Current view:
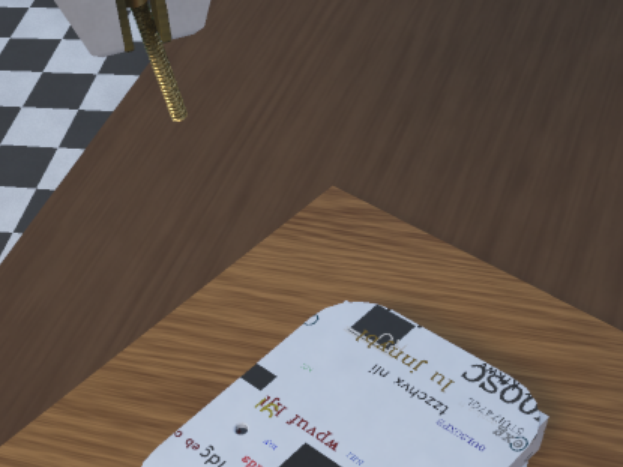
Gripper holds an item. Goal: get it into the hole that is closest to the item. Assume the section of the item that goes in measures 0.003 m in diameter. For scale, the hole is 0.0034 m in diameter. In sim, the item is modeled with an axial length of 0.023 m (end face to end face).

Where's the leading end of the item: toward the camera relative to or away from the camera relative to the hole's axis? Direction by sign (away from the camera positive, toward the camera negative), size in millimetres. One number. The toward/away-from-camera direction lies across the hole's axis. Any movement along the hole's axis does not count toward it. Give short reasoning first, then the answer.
Tip at (179, 116), hole at (241, 428)
Gap along the axis ≈ 85.3 mm
Pushed straight in, it lands at (231, 426)
Its miss has a component of 3.3 px away from the camera
Scale that way ≈ 3.05 px/mm
Offset = 3.3 / 3.05 = 1.1 mm
Answer: +1.1

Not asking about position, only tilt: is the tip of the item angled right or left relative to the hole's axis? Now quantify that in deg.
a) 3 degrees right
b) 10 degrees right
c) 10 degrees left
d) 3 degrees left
b
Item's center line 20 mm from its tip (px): (139, 6)
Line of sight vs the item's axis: 55 degrees
